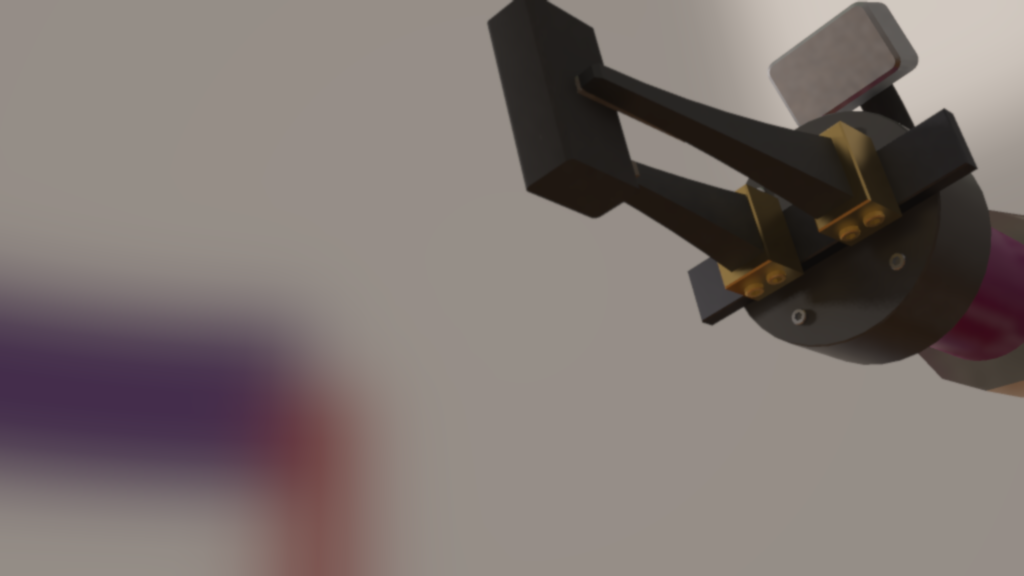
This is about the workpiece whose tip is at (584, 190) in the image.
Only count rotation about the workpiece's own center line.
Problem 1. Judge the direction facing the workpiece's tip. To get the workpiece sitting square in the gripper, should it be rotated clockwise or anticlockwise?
Anticlockwise
